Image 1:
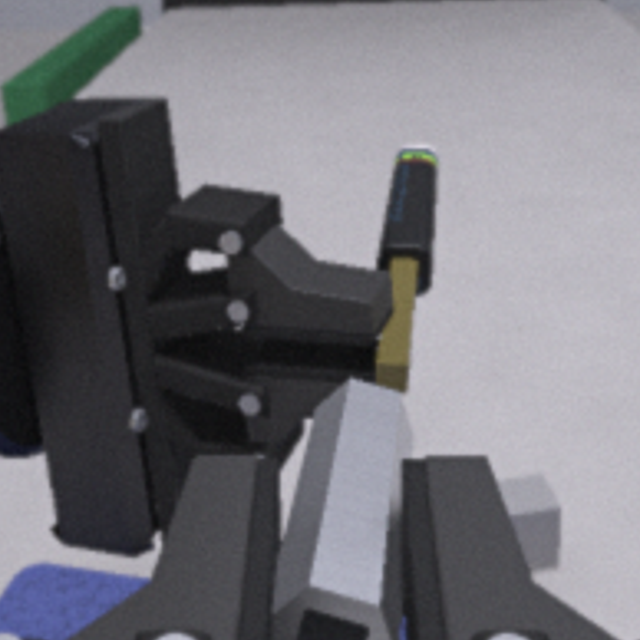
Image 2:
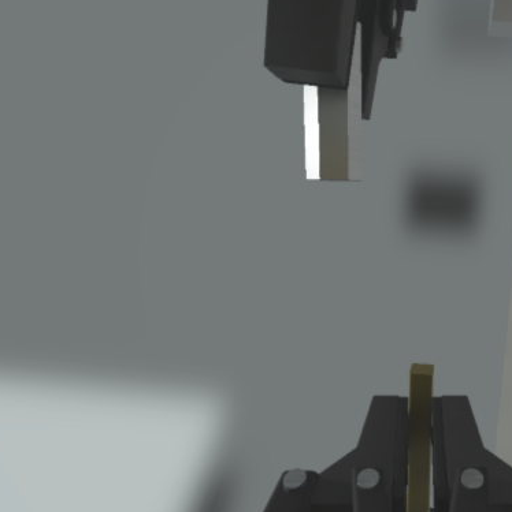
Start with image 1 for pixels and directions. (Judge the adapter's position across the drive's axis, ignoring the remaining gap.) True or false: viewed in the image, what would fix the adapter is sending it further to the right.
True
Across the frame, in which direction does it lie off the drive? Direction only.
left
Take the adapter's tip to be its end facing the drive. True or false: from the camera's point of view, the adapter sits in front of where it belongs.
True
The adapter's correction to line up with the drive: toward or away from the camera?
Away
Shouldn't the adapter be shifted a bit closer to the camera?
No
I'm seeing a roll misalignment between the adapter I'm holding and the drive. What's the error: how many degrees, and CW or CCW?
13° CW
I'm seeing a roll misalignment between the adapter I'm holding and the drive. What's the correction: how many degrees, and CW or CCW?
13° CCW
